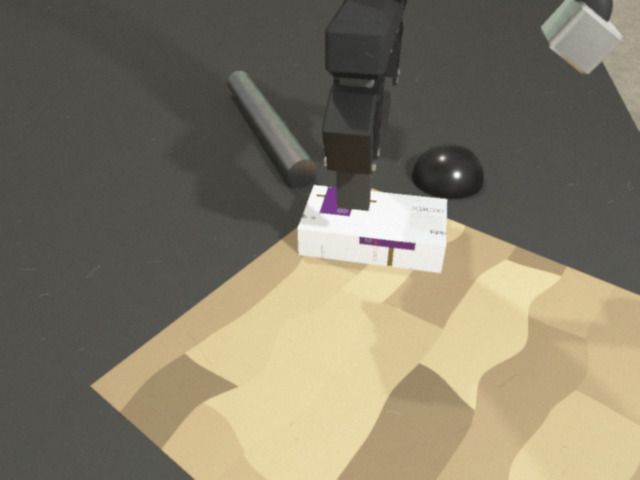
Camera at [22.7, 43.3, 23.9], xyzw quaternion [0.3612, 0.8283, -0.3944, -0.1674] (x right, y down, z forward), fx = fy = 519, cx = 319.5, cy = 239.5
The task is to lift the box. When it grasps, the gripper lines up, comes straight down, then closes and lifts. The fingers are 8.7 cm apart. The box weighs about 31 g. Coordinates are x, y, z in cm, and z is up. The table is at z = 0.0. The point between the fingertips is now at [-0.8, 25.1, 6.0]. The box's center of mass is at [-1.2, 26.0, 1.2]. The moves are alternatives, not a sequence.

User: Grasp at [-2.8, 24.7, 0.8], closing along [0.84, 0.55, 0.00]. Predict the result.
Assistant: A finger hits the box on the way in.

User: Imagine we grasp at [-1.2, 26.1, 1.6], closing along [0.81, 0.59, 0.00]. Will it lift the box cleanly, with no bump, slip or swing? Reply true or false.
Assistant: true

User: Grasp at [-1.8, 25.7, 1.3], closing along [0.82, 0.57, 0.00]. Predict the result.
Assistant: It's held firmly, and lifts cleanly.
